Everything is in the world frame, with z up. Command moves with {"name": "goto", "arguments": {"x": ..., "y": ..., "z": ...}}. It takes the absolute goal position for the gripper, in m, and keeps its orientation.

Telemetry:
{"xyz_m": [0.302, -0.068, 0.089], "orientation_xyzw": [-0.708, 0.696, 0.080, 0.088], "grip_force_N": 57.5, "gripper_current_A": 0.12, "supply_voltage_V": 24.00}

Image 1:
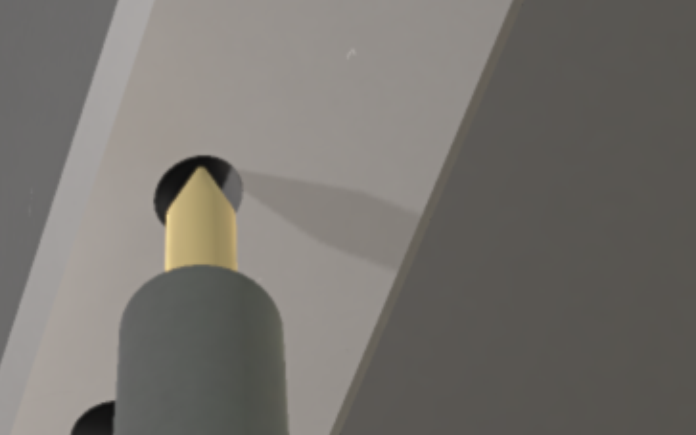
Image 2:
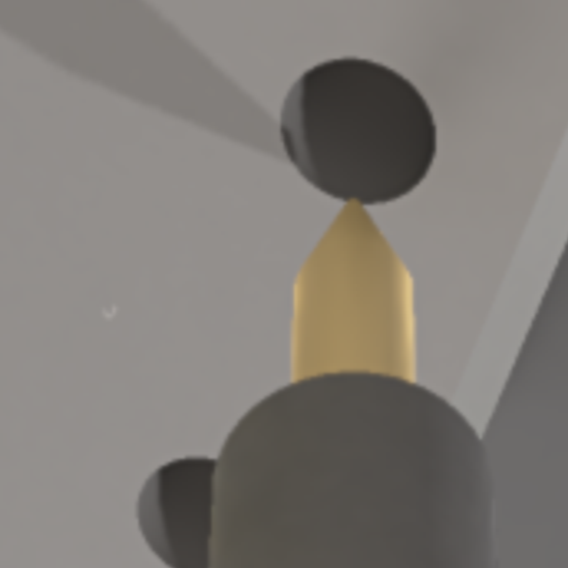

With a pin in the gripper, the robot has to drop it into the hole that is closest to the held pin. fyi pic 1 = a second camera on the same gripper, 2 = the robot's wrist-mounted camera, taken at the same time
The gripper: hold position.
{"name": "goto", "arguments": {"x": 0.302, "y": -0.068, "z": 0.089}}
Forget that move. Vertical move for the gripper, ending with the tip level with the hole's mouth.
{"name": "goto", "arguments": {"x": 0.302, "y": -0.068, "z": 0.088}}
